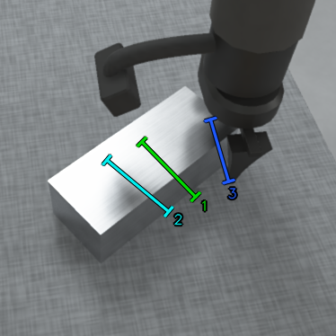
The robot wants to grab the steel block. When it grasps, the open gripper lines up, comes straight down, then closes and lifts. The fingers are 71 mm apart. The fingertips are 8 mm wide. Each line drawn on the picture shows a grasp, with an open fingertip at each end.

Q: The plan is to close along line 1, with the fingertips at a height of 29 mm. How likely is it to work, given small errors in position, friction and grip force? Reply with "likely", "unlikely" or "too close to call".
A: unlikely
